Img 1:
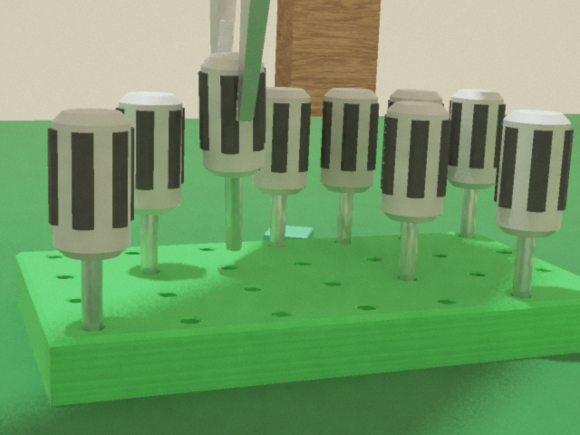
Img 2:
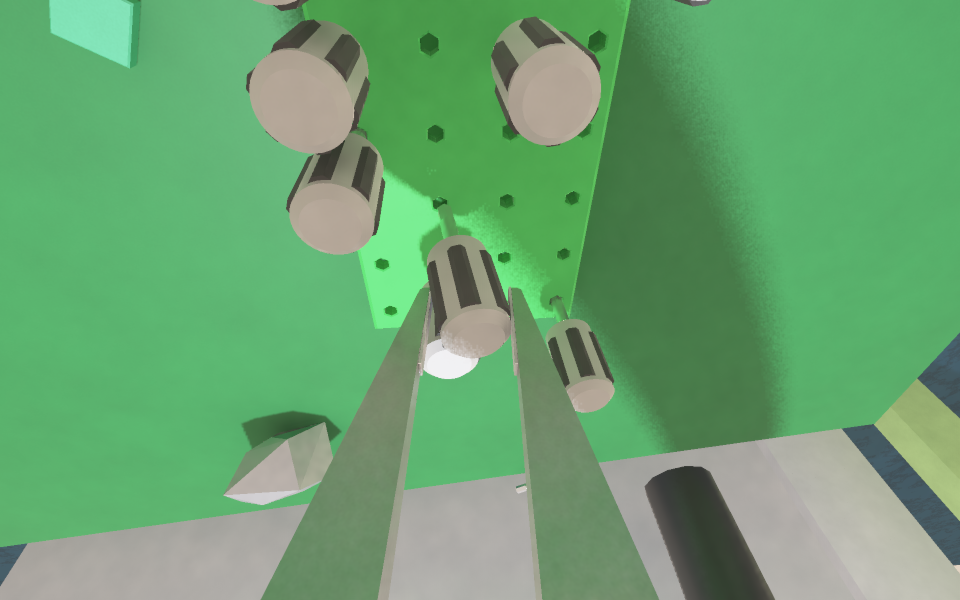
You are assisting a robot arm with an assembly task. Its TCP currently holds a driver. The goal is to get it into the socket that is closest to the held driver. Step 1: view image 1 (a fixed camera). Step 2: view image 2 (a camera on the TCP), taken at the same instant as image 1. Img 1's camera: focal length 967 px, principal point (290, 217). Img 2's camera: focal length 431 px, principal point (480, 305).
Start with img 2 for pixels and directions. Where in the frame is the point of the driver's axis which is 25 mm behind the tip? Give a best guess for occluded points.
(453, 245)
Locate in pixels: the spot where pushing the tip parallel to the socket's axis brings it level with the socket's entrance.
(443, 201)
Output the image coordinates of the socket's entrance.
(440, 204)
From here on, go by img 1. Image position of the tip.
(234, 248)
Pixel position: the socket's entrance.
(228, 267)
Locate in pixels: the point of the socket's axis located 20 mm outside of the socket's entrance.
(229, 216)
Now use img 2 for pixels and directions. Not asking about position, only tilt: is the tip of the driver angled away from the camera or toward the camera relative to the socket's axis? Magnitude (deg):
4° toward
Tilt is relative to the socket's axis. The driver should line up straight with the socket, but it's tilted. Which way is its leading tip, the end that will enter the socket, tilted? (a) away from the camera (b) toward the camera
b
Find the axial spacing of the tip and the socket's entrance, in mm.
8
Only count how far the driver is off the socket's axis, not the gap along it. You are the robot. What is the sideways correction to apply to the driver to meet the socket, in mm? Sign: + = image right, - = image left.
-2 mm
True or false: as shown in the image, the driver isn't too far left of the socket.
True
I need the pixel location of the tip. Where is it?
(444, 209)
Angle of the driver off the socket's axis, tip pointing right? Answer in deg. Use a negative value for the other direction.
-6
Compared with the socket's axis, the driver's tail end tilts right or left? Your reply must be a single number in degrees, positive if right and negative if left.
+6
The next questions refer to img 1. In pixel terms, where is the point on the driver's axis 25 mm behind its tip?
(233, 186)
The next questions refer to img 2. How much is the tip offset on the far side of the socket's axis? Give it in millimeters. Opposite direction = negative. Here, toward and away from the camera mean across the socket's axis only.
-2
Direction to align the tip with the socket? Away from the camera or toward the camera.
Away
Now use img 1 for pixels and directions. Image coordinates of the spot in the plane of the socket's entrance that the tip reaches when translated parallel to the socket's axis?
(233, 267)
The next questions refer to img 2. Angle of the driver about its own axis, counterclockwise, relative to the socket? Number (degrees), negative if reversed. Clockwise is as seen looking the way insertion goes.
0
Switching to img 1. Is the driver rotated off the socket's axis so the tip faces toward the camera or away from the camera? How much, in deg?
7° away
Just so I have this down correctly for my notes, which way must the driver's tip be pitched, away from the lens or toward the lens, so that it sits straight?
Toward
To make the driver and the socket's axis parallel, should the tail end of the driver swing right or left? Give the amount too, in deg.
2° right
